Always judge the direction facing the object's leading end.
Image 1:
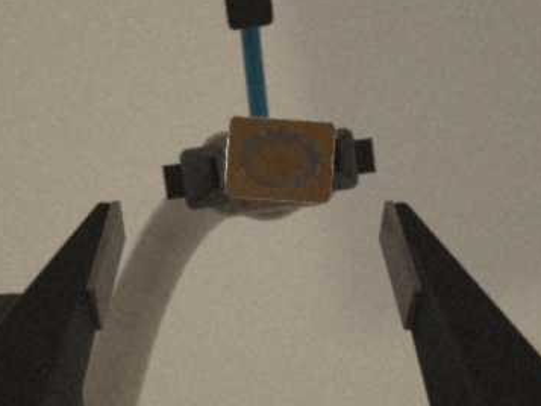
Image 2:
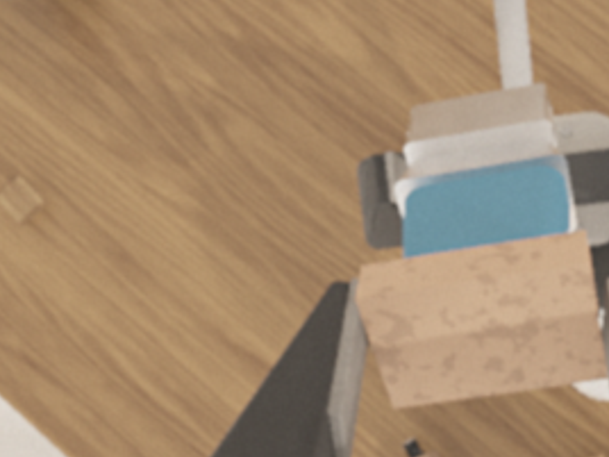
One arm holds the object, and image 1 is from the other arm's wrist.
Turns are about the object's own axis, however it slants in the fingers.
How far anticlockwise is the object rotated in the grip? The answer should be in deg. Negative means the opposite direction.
-11.4
